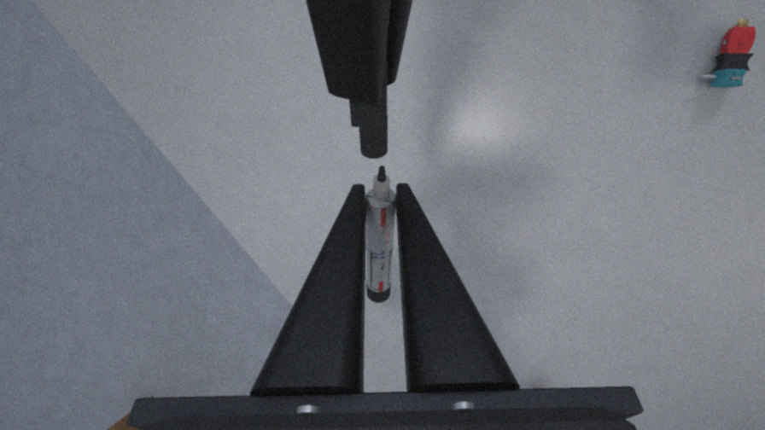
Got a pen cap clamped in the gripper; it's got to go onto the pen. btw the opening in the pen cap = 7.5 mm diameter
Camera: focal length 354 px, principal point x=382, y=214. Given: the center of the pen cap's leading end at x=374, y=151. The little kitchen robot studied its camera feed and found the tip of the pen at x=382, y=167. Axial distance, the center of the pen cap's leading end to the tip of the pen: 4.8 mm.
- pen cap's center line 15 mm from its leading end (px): x=372, y=112
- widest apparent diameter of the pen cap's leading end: 27 px
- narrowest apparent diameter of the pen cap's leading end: 16 px
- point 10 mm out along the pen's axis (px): x=382, y=143
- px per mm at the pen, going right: 2.8
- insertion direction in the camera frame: [-0.02, 0.71, 0.70]
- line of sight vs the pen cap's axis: 55°
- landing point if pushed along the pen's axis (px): x=374, y=162
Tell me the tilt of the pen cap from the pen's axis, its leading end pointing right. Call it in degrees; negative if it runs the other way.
+2
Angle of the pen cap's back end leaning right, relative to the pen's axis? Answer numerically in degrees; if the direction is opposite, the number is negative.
-2
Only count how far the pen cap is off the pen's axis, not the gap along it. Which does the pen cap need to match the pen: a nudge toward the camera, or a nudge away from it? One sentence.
It needs a nudge toward the camera.
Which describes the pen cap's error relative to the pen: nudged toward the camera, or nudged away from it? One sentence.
It's nudged away from the camera.
